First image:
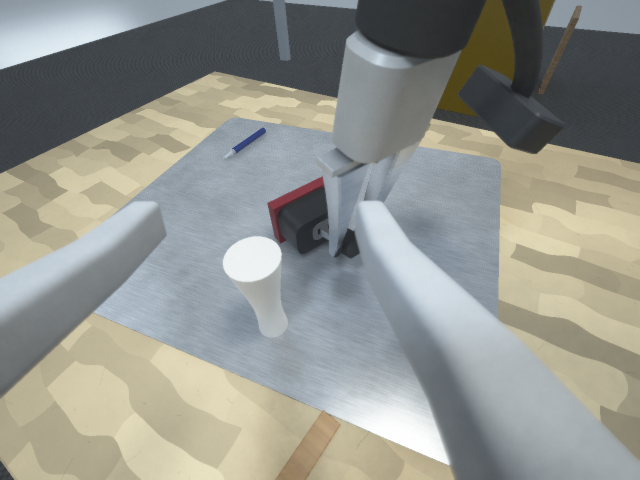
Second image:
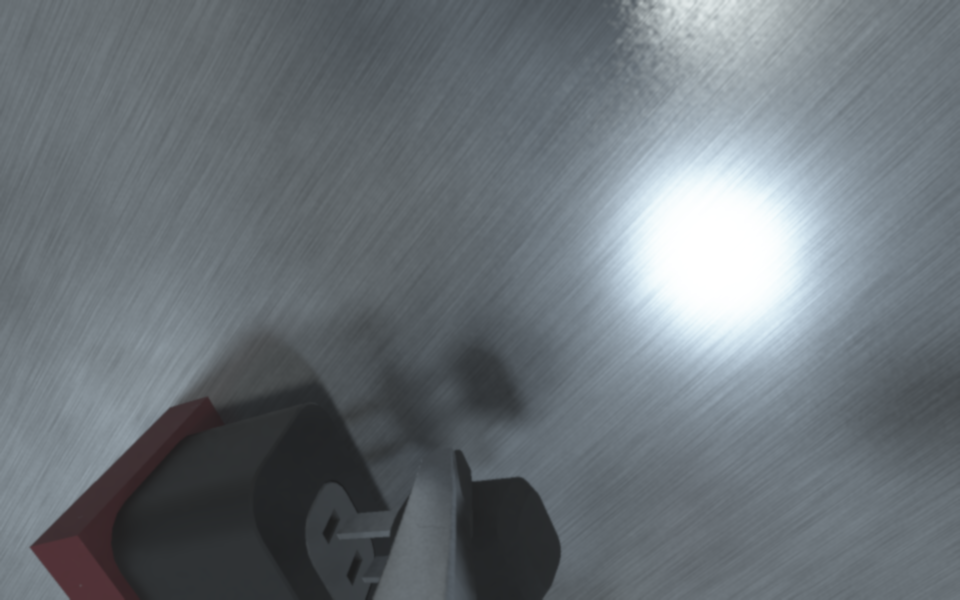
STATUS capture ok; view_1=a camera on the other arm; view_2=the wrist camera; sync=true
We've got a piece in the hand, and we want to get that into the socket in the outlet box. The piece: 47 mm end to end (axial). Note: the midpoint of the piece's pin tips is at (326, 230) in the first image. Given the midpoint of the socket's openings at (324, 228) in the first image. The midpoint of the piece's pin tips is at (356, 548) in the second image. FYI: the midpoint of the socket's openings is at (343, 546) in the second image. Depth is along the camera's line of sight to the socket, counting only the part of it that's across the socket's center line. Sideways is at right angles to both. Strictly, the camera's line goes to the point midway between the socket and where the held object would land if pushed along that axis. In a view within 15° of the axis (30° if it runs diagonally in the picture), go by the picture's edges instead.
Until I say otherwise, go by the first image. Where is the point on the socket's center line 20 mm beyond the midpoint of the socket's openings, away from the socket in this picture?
(336, 240)
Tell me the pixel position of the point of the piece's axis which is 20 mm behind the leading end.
(339, 237)
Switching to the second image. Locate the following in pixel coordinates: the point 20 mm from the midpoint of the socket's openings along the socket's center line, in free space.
(421, 530)
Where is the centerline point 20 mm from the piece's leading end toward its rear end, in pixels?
(428, 544)
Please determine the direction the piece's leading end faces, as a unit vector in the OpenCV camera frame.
[-0.85, 0.22, 0.48]
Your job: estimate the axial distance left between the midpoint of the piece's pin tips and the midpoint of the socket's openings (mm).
4 mm
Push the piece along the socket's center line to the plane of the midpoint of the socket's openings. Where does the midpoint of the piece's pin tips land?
(341, 551)
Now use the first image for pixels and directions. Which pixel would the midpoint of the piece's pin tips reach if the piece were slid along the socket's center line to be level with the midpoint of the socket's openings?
(324, 227)
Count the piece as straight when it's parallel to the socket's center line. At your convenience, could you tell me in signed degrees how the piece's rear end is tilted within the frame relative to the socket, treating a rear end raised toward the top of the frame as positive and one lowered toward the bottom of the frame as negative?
+9°
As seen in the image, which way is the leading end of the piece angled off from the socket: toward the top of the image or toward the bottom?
bottom
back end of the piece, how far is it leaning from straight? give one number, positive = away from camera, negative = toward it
-10°
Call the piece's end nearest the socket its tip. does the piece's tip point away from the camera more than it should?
yes
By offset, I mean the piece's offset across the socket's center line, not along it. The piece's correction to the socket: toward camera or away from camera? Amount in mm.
Away from camera, 1 mm.
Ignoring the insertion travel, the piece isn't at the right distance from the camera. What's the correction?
Move it farther from the camera.
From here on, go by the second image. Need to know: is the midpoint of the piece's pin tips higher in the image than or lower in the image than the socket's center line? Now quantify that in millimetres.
Lower, 1 mm
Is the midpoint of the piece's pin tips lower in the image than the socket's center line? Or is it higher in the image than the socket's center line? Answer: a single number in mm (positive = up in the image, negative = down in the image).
-1
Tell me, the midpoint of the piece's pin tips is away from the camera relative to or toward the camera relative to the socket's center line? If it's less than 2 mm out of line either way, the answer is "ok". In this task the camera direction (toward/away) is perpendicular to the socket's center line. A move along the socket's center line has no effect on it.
ok
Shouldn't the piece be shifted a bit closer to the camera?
No
